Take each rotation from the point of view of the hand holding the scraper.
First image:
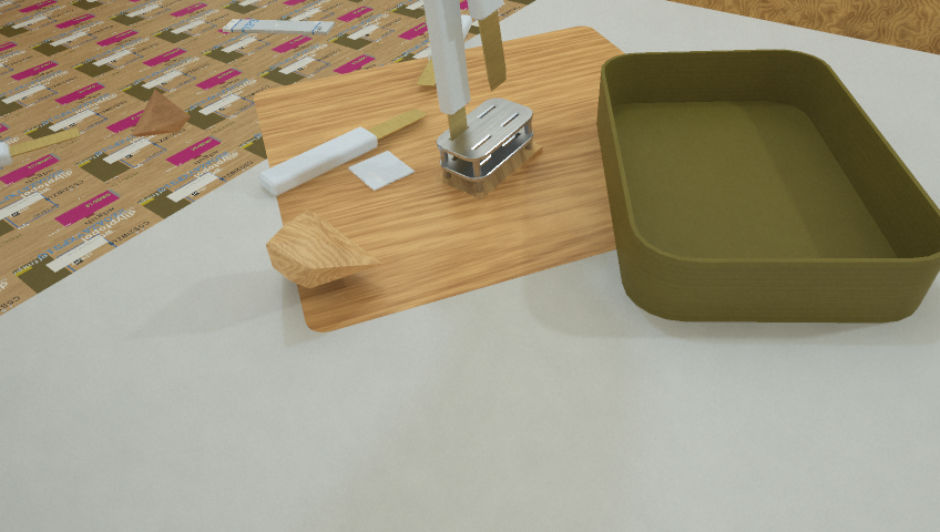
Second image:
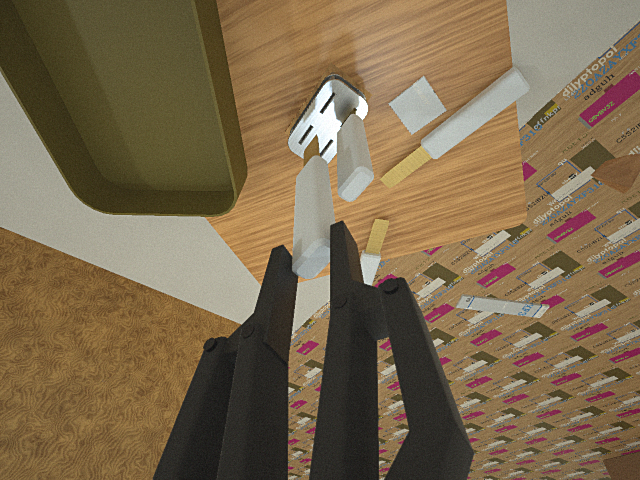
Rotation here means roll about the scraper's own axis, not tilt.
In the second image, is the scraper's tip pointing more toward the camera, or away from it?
Away
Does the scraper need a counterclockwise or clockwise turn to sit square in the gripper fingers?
Clockwise
